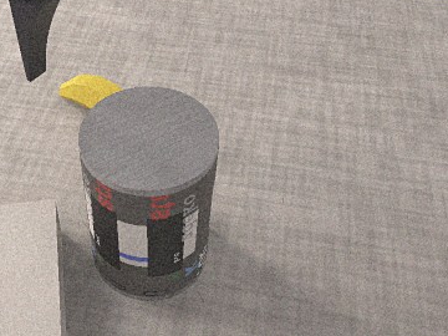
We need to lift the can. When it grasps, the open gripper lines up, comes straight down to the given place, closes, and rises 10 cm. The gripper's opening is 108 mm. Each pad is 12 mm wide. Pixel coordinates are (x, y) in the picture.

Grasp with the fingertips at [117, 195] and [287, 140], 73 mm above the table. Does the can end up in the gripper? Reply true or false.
false
